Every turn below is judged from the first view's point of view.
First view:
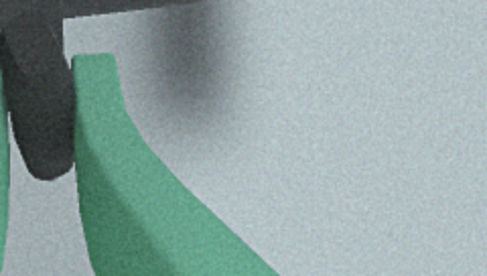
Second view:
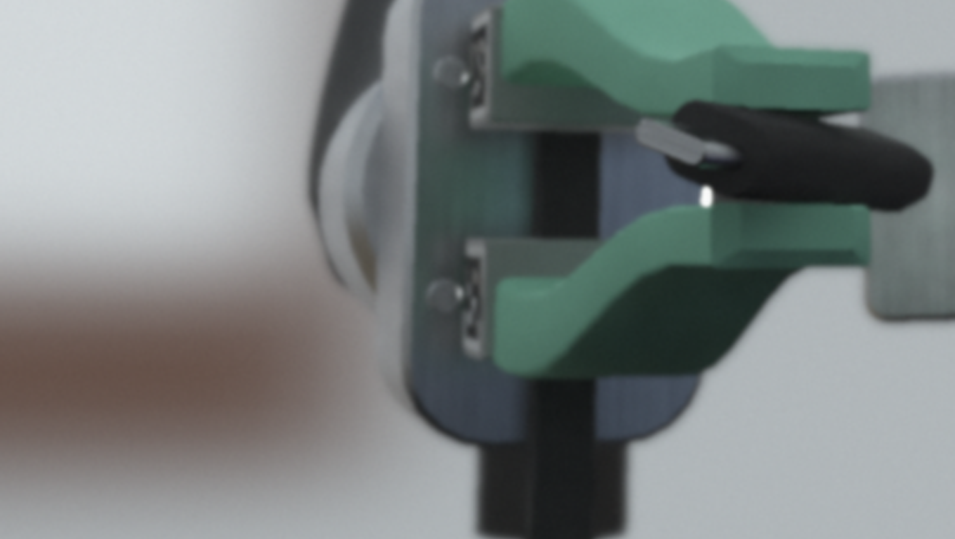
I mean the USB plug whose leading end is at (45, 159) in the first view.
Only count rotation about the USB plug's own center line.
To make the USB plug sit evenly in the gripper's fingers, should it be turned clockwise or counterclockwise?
clockwise
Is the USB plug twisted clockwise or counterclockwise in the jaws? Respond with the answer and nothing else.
counterclockwise
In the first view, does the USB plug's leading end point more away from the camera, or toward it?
away
